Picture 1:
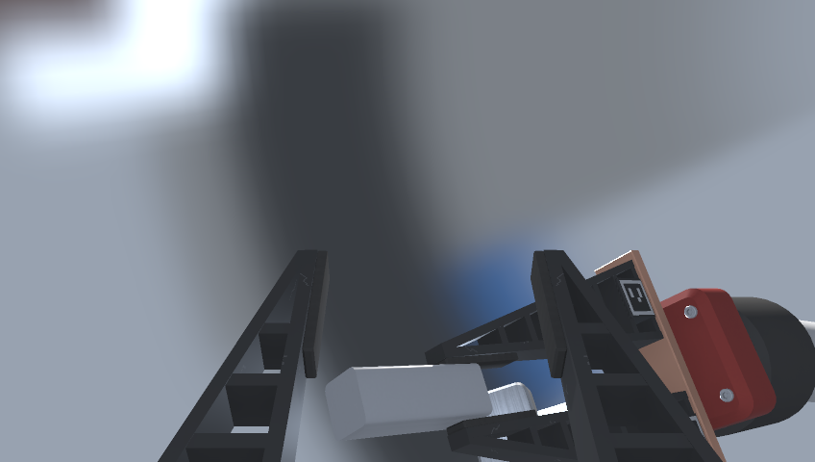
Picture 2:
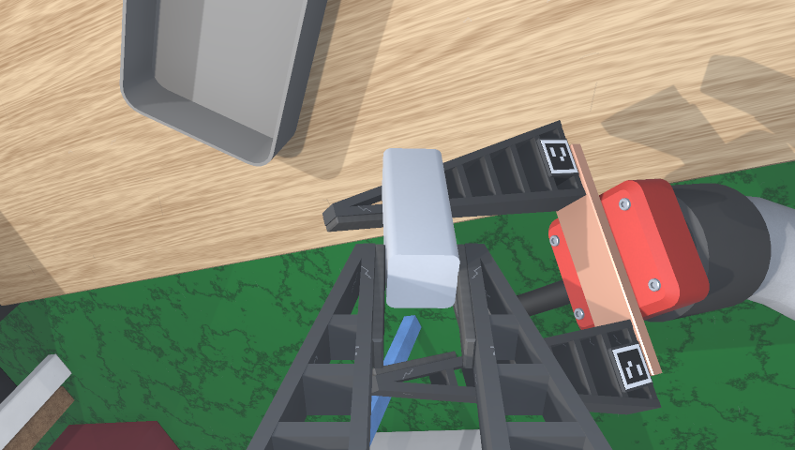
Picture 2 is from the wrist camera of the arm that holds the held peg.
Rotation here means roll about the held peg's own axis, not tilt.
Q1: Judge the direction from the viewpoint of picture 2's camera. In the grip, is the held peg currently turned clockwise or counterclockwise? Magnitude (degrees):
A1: Clockwise, 3°
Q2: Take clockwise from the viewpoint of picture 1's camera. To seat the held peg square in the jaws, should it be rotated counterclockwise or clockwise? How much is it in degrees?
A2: Clockwise, 3°
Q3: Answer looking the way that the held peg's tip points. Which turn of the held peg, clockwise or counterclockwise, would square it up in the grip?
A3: Counterclockwise
